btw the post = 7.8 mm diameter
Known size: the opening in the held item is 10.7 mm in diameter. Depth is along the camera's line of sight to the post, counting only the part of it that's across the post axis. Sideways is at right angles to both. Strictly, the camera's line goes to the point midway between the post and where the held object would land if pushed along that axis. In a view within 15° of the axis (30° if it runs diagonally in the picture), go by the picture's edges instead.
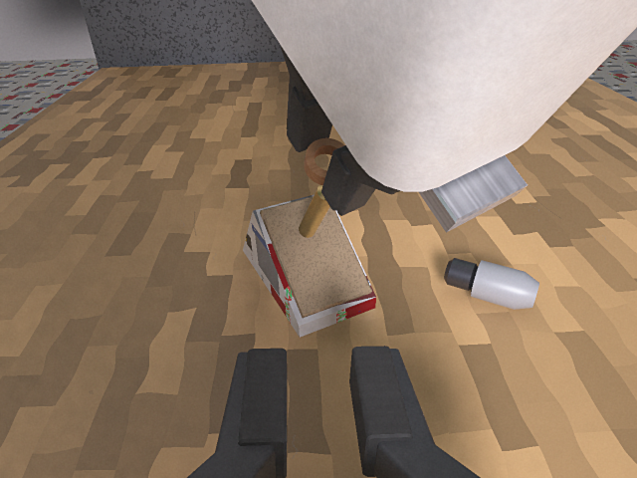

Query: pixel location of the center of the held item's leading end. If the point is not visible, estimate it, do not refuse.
(326, 166)

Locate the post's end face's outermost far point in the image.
(330, 185)

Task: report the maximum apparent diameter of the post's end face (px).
13 px

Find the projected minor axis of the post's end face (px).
11 px

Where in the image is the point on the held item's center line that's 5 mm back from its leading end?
(328, 159)

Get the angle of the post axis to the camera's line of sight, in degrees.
34 deg

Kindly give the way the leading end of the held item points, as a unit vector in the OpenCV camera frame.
[-0.13, 0.38, 0.92]

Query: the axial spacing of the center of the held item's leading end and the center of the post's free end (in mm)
7 mm

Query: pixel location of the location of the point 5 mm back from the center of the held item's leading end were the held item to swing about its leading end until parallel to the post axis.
(329, 159)

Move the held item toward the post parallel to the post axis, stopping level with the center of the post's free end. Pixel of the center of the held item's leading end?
(321, 176)

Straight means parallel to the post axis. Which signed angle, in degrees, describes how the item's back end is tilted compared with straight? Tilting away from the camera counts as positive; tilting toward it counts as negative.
-4°

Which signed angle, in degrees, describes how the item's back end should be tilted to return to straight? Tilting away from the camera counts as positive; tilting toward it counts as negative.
+4°

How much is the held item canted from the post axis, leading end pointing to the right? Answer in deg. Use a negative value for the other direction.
+5

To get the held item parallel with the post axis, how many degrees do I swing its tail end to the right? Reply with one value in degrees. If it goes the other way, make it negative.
+5

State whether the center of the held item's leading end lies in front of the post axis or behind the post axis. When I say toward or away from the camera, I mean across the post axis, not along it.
Behind

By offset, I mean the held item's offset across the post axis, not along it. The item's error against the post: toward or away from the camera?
Away
